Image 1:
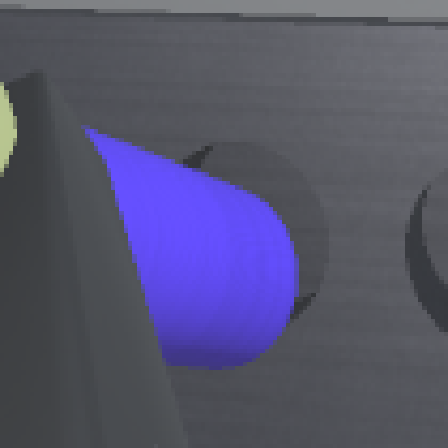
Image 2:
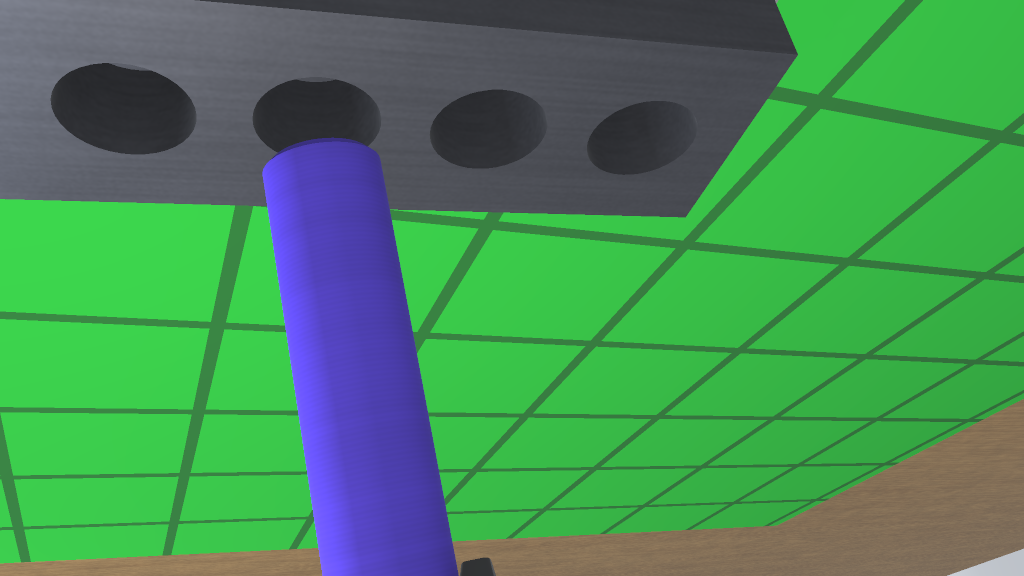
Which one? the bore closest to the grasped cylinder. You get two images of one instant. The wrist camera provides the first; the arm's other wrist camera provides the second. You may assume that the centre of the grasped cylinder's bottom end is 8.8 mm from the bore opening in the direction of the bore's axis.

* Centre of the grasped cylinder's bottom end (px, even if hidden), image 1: [219, 276]
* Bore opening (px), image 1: [238, 238]
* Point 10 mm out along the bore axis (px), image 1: [216, 255]
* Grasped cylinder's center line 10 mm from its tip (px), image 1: [182, 266]
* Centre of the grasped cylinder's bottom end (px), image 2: [321, 160]
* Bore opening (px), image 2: [318, 122]
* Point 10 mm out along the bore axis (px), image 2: [320, 176]
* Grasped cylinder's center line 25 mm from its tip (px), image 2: [350, 335]
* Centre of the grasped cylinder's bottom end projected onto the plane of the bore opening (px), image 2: [318, 112]
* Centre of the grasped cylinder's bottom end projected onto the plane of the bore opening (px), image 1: [238, 259]
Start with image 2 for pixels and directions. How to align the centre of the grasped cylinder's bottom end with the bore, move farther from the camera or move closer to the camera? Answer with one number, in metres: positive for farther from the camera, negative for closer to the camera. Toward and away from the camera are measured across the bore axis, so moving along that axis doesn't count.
+0.002
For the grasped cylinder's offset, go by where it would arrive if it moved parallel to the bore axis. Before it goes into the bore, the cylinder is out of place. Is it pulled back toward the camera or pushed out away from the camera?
Pulled back
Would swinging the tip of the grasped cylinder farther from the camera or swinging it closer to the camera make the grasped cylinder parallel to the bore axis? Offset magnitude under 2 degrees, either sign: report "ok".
Farther
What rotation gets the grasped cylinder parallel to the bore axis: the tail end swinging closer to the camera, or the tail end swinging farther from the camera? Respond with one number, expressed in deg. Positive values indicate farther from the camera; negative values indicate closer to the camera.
-14.2
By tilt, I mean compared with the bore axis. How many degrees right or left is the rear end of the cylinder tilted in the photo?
6.1° right.
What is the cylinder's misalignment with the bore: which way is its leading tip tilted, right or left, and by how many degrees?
Left, 6.1 degrees
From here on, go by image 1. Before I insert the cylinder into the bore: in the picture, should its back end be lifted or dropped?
Dropped
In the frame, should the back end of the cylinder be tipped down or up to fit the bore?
down
